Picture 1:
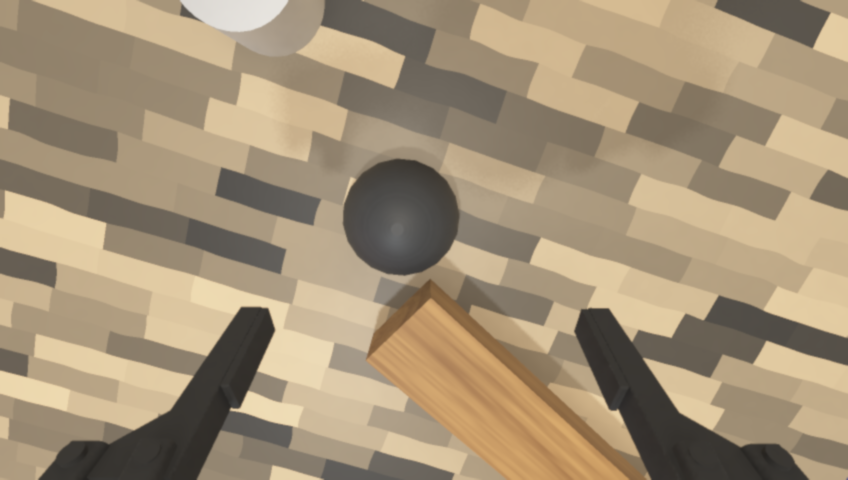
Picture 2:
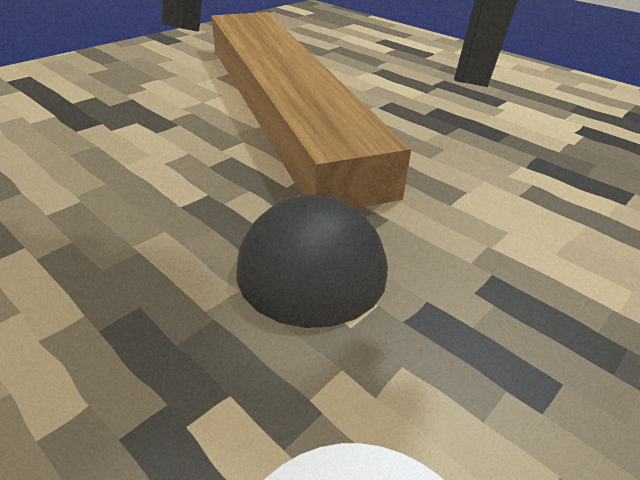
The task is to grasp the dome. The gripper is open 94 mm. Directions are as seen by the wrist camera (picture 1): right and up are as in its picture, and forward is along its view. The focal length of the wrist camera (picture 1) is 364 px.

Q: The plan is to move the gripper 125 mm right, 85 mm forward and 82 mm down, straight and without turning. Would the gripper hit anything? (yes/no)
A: yes

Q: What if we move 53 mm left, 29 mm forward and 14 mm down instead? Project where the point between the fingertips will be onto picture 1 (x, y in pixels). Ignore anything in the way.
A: (286, 340)

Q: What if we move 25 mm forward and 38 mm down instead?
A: (424, 403)
